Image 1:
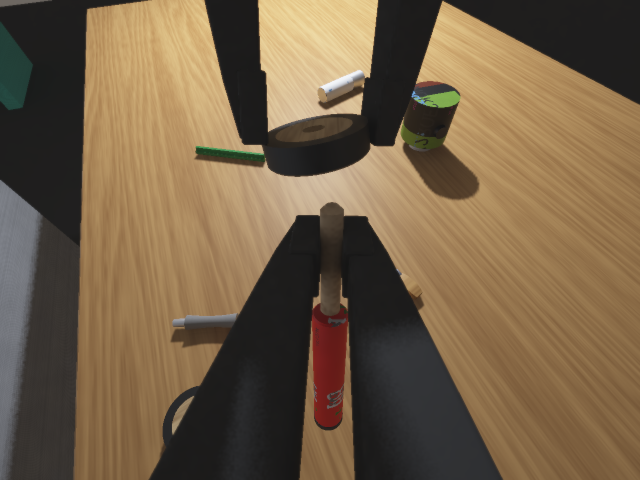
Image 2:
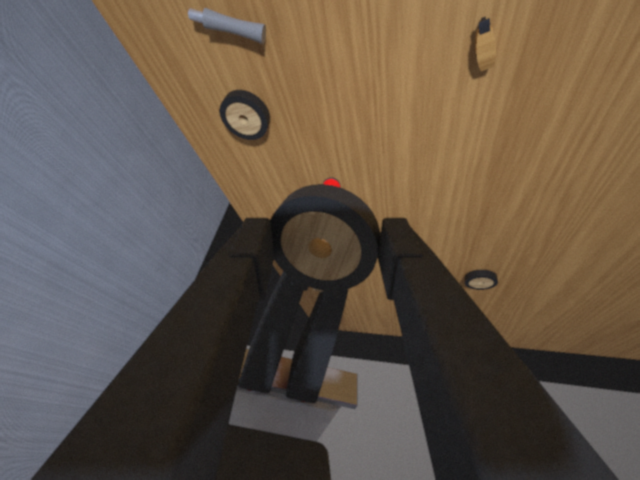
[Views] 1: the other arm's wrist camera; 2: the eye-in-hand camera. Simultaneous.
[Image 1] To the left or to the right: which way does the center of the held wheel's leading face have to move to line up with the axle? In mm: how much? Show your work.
Leading end at [318, 156], axle at [332, 204]
Gap along the axis ≈ 4.9 mm
Pushed straight on, it lands at [318, 170]
Its miss has a component of 13.2 px to the left
Scale that way ≈ 3.19 px/mm
Offset = 13.2 / 3.19 = 4.1 mm
So: 4.1 mm right
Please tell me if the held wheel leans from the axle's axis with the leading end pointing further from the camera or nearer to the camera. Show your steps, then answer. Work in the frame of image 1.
If it were straight, the held wheel would be seen about 75° from end-on
It's seen about 72° from end-on
Its rear end leans 75 - 72 = 3° nearer to the camera, so its leading end points further from the camera
So: Further
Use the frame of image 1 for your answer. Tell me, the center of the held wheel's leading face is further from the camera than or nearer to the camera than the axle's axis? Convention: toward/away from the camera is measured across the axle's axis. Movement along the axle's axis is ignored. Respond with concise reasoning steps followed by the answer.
Image 1: leading end at [318, 156], axle at [332, 204]
Image 2: leading end at [327, 232], axle at [319, 288]
Let g be the gap along the axis, d the offset away from image 1's camera, and s the offset to the right in image 1
s ≈ -4.1 mm
In image 1 it looks 16.7 mm out along the axis: 0.91 g + 0.41 d + 0.01 s = 16.7
In image 2 it looks -18.7 mm out along the axis: 0.68 g - 0.72 d + 0.11 s = -18.7
Solving: g = 4.9 mm, d = 30.0 mm
So: Further
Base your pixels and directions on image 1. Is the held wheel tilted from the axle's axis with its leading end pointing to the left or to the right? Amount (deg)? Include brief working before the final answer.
Leading end at [318, 156]
10 mm back along its center line: [313, 126]
If it were straight, that would be at [318, 125]
The difference has a component of 5.3 px to the left
At about 3.04 px/mm, that's 5.3 / 3.04 = 1.7 mm
Its rear end leans asin(1.7 / 10) = 10° that way, so its leading end points to the right
So: 10 degrees right
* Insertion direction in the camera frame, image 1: [-0.01, 0.85, 0.52]
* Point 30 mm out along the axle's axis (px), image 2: [311, 351]
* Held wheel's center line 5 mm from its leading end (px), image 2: [323, 241]
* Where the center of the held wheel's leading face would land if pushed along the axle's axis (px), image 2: [328, 225]
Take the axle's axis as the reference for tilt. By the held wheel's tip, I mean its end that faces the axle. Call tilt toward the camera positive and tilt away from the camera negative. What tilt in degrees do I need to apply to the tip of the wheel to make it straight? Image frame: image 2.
-2°
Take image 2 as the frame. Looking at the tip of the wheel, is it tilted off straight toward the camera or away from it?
Toward
